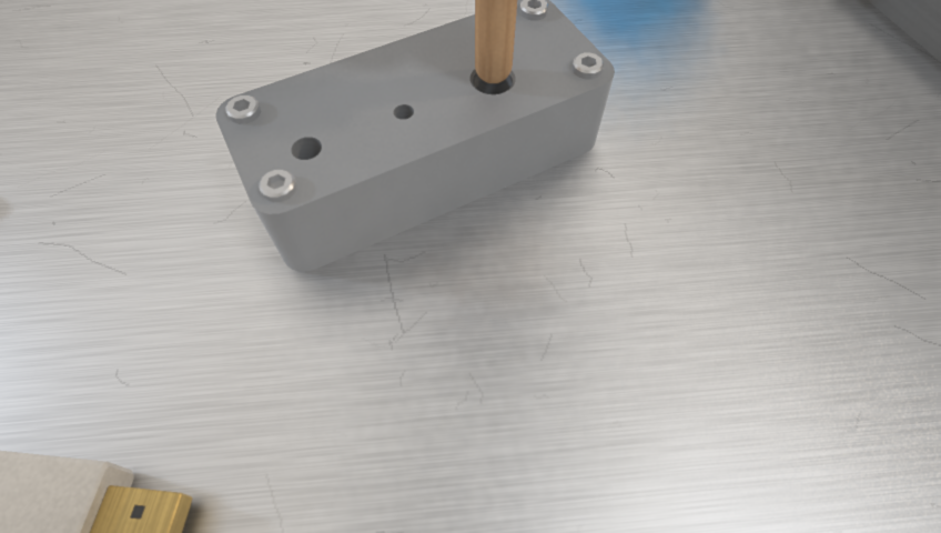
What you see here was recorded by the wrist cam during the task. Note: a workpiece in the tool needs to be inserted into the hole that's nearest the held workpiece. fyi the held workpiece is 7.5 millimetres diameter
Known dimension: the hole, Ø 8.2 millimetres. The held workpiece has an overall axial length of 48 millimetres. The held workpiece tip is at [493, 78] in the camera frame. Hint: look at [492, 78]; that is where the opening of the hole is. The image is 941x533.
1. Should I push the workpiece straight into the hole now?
Yes. It's lined up and straight, so guide it straight in.
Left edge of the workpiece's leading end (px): [484, 78]
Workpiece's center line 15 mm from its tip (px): [495, 12]
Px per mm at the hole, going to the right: 4.9
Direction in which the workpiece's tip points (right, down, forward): [0.00, 0.50, 0.86]
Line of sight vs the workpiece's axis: 48.9°
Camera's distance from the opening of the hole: 12.1 cm
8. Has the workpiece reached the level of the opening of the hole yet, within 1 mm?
Yes
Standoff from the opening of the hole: 0.2 mm
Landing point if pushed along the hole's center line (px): [492, 78]
